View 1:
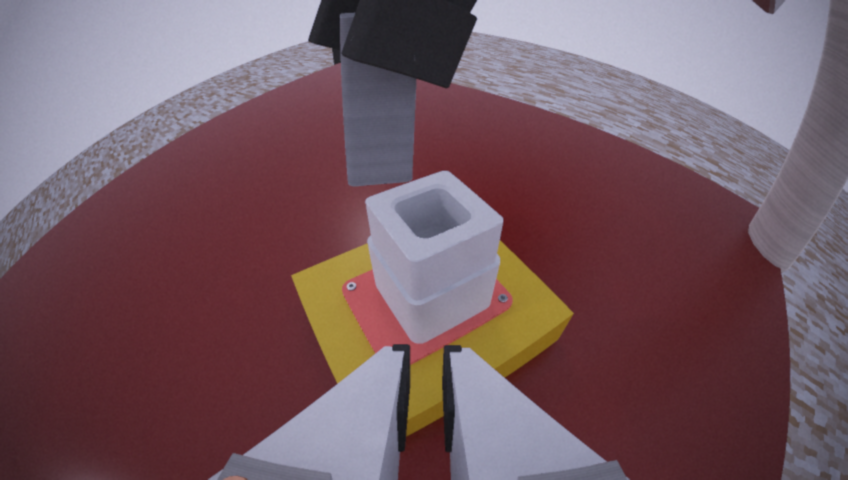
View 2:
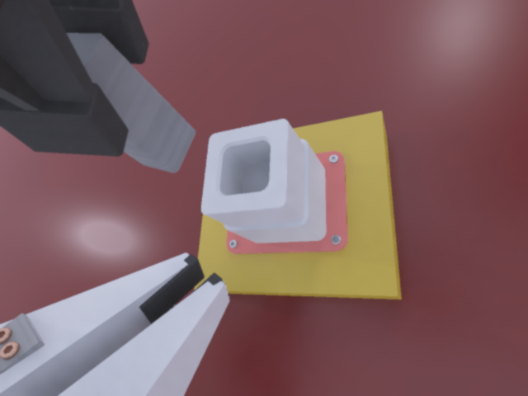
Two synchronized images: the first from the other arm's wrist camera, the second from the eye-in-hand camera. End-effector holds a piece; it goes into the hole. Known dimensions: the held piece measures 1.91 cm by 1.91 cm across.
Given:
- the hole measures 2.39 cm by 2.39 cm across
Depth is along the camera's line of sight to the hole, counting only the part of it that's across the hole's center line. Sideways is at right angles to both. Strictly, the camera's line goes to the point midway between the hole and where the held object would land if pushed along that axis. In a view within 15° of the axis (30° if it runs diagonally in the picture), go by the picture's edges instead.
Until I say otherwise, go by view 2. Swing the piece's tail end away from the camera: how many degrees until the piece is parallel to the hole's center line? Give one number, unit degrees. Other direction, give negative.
3
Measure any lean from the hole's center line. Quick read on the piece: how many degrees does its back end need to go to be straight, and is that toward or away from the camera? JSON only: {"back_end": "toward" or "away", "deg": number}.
{"back_end": "away", "deg": 3}
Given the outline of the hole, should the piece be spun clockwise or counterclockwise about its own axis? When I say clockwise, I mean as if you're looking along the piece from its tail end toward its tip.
Counterclockwise
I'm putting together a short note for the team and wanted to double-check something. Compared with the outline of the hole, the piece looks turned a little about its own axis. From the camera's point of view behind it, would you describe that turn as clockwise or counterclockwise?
Clockwise
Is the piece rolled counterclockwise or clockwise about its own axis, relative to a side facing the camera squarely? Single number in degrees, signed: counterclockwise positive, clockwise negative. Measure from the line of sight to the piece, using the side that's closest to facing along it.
21
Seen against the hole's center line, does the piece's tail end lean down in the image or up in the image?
Up
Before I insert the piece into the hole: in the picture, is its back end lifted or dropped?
Lifted
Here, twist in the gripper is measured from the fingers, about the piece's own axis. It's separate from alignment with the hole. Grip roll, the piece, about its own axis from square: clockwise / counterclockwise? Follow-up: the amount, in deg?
Clockwise, 18°
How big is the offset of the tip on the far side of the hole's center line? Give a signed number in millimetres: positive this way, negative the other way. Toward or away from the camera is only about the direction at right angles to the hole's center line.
15.8
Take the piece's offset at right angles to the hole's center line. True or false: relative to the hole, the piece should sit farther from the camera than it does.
False
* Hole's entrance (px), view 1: [432, 208]
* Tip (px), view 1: [377, 168]
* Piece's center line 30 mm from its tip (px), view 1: [376, 74]
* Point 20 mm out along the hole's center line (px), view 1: [432, 163]
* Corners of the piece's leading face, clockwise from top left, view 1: [346, 157], [402, 153], [413, 182], [348, 187]
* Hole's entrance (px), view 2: [243, 166]
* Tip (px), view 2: [168, 147]
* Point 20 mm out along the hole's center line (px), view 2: [218, 145]
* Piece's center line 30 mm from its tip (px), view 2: [112, 100]
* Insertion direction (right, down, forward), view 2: [0.43, 0.32, 0.84]
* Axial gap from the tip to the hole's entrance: 24.9 mm
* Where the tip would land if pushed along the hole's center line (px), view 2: [205, 171]
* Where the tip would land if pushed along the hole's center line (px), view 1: [384, 226]
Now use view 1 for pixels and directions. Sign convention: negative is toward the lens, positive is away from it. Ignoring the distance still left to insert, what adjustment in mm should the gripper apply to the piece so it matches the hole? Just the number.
8.6
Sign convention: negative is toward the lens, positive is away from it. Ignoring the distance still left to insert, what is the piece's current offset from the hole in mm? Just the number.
-8.6
